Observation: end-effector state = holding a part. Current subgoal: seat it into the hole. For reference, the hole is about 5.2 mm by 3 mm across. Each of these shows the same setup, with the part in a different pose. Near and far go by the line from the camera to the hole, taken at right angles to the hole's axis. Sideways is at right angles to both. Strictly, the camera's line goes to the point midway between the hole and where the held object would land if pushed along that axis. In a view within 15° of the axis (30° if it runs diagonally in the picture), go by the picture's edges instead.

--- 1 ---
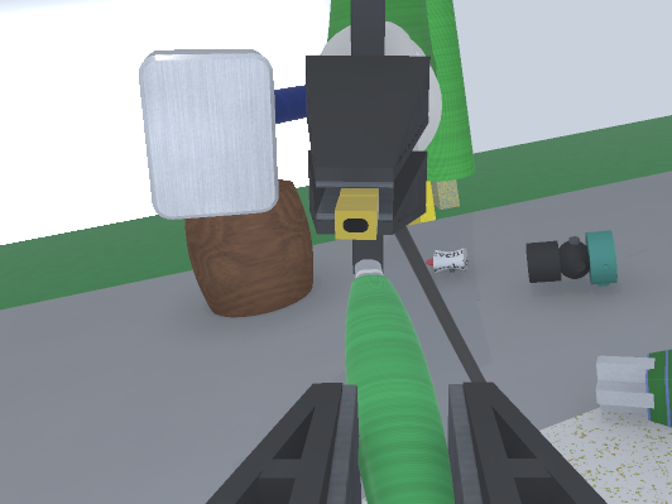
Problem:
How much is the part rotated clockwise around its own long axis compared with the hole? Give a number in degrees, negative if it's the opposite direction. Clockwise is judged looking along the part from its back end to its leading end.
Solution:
-2

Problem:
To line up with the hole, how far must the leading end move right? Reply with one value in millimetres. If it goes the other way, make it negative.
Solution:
-3
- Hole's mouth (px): (355, 225)
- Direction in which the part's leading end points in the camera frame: [-0.09, -0.31, 0.95]

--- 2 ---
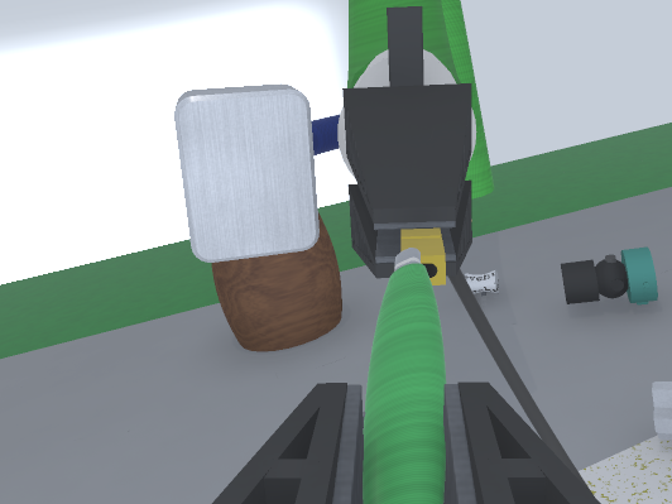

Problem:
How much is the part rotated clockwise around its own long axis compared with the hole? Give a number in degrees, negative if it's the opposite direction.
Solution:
-25

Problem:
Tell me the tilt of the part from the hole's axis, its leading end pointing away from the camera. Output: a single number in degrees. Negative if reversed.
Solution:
-4

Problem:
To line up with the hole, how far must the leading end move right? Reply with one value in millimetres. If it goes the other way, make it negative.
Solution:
3
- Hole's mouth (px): (423, 270)
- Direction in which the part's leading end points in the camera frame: [0.05, -0.35, 0.94]

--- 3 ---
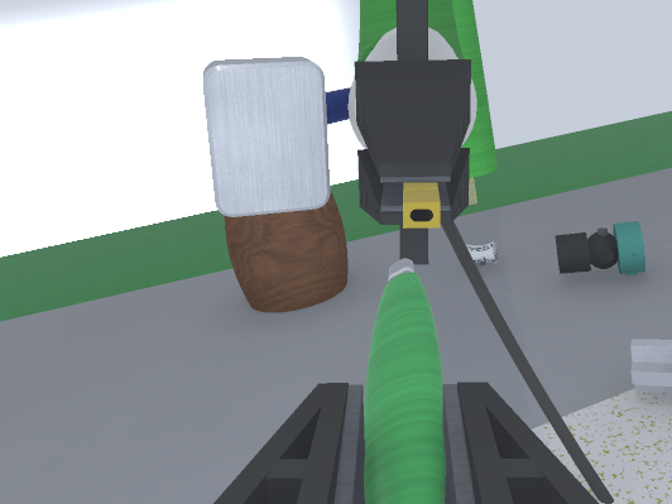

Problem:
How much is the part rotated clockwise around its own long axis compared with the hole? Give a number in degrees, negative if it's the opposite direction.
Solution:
-29

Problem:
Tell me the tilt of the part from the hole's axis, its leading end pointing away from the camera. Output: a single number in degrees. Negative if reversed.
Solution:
0

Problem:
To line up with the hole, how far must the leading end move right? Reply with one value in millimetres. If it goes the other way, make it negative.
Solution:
4
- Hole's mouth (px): (421, 215)
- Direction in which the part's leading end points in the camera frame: [0.02, -0.31, 0.95]

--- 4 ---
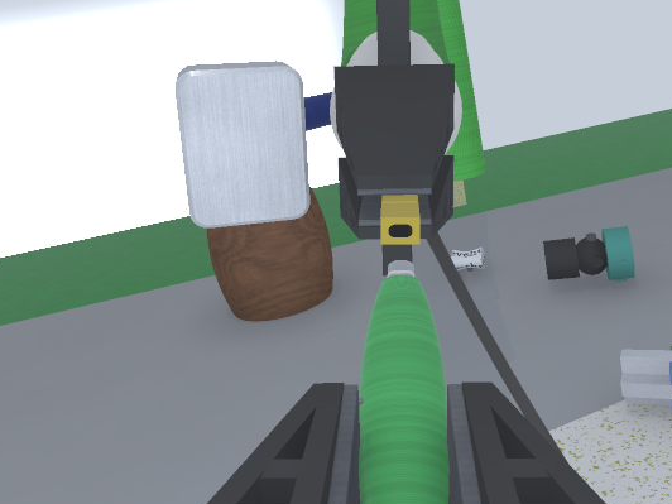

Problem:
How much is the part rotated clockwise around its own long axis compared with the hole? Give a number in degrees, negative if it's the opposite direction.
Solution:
0

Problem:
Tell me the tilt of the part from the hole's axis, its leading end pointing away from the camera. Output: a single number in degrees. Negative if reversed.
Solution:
0

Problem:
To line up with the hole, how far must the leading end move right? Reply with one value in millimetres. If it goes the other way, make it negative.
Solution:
0
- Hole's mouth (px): (400, 230)
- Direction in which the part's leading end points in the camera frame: [0.02, -0.31, 0.95]

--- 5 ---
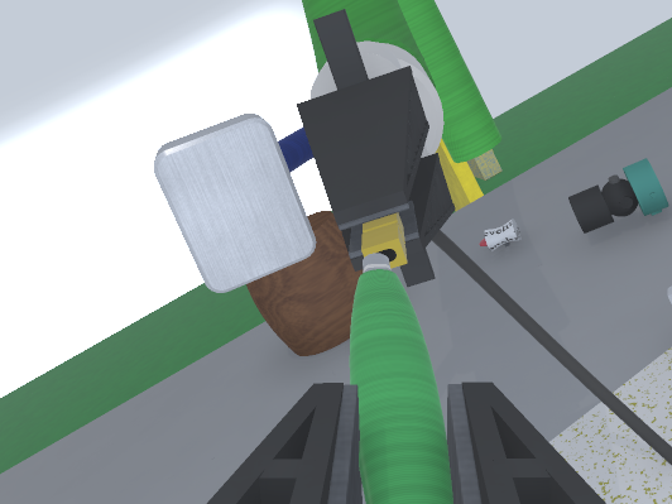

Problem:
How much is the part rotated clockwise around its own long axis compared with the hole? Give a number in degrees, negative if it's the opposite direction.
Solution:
17

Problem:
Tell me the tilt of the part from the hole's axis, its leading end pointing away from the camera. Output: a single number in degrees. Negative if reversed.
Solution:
-1

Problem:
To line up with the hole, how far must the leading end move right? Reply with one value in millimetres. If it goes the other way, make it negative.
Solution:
2
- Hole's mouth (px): (384, 256)
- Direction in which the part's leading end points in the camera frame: [-0.06, -0.33, 0.94]

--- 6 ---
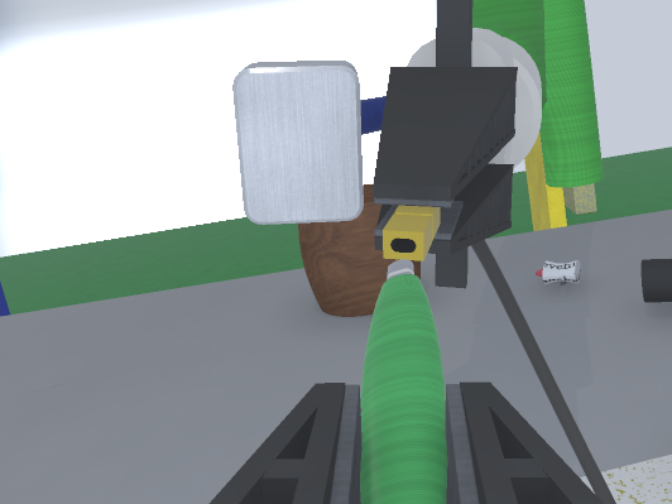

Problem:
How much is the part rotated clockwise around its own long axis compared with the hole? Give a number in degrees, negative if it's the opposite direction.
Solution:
-16

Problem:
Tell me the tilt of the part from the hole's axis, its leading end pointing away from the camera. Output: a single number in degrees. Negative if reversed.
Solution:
5

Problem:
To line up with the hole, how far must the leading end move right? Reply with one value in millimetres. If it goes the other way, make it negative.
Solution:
-1
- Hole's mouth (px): (403, 245)
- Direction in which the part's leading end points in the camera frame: [0.02, -0.31, 0.95]
